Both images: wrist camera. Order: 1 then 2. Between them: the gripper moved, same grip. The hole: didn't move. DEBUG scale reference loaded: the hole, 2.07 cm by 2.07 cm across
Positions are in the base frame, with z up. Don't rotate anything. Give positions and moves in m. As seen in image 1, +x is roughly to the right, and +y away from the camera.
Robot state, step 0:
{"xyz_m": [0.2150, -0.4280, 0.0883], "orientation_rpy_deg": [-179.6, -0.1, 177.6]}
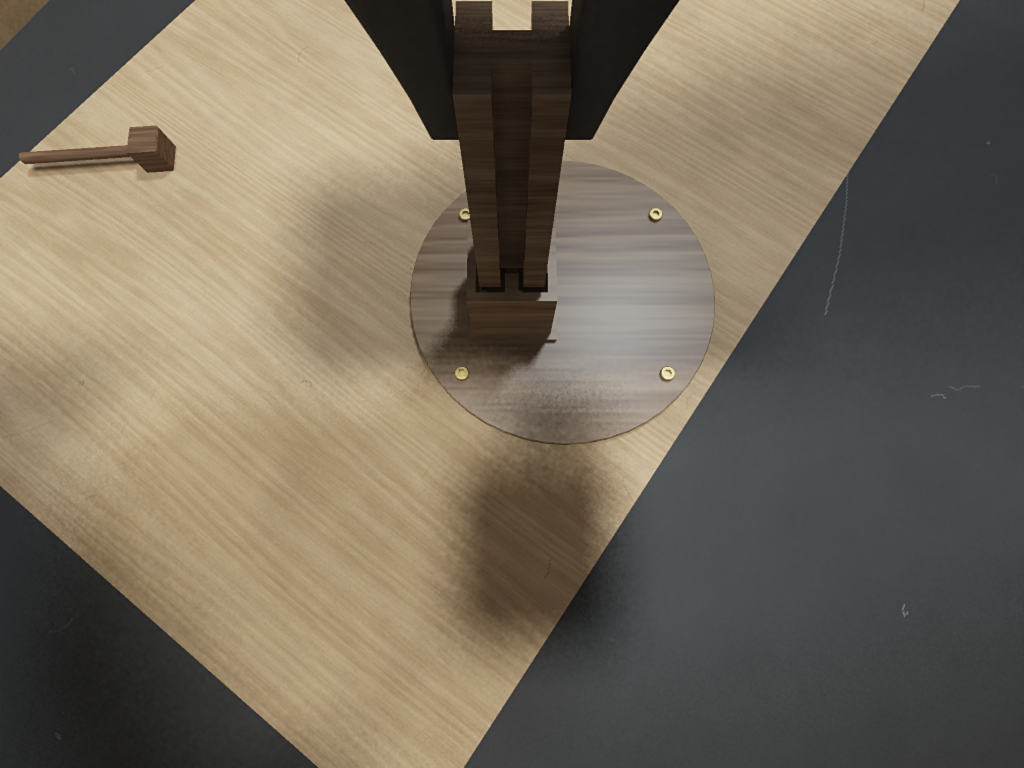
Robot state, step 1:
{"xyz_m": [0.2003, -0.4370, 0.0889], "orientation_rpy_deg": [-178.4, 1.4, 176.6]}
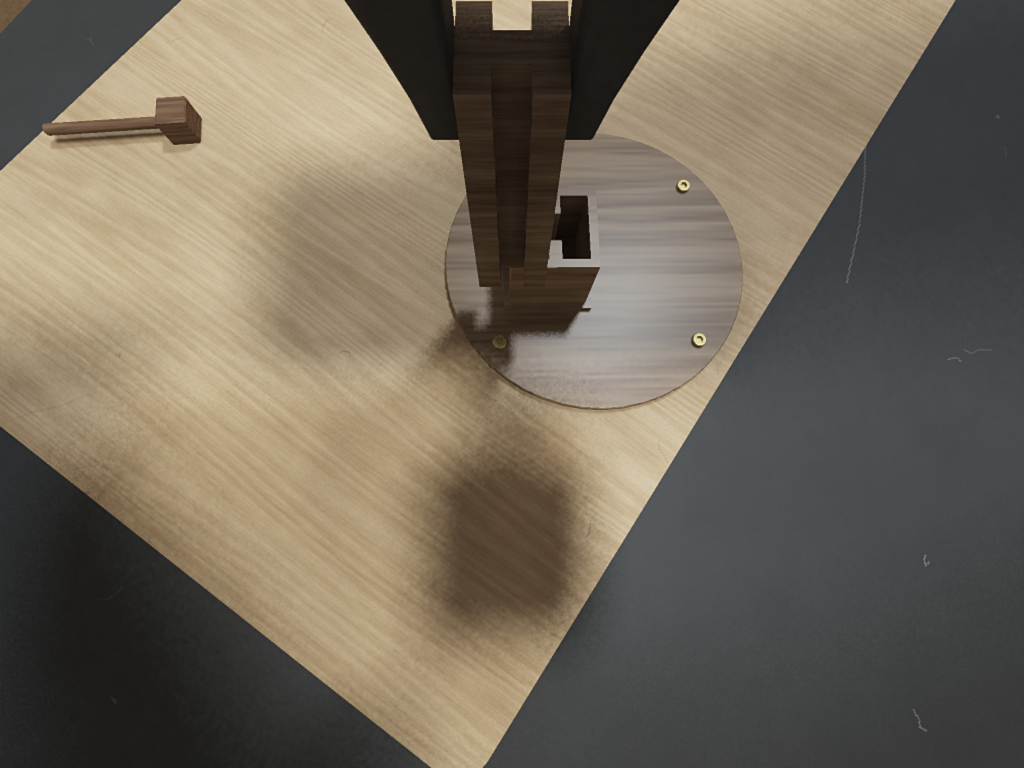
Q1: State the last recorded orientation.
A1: [-178.4, 1.4, 176.6]
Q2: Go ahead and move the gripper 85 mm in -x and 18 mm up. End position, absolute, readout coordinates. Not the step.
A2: [0.1153, -0.4370, 0.1069]
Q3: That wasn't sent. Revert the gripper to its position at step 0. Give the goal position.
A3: [0.2150, -0.4280, 0.0883]
